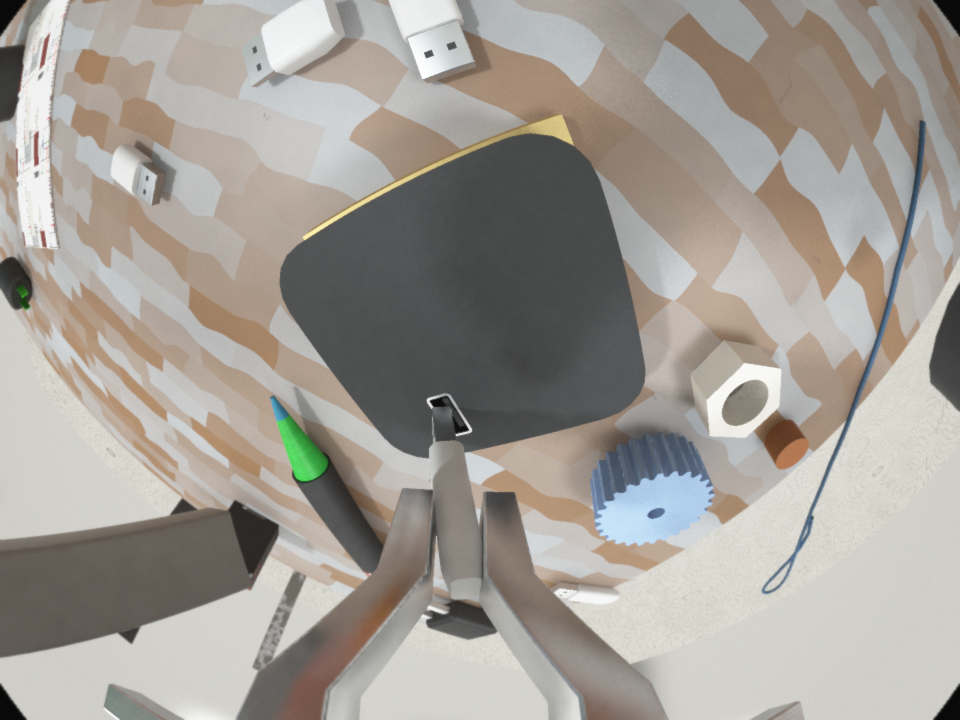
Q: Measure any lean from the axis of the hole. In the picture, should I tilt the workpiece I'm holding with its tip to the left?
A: No

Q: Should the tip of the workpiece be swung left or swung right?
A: It should be swung right.

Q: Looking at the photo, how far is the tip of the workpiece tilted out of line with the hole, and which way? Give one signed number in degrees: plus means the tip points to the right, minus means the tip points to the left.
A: -13°

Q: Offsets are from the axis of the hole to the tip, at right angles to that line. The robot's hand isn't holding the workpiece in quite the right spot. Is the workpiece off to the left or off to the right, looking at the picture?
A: It's off to the left.

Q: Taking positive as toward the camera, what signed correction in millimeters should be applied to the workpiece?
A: +2.7 mm

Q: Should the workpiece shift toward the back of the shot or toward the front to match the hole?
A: Toward the front

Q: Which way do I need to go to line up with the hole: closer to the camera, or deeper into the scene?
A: Closer to the camera.

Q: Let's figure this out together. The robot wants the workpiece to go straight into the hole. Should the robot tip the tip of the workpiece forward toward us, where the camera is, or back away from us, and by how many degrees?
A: Forward toward us, 7 degrees.

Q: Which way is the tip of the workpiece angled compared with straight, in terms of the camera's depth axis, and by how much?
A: Away from the camera, 7°

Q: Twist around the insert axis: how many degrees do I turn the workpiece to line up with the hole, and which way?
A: 27°, counterclockwise

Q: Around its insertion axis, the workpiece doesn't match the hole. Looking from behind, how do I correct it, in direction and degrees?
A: Counter-clockwise by 27°

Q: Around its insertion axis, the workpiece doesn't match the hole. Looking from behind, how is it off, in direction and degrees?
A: Clockwise by 27°
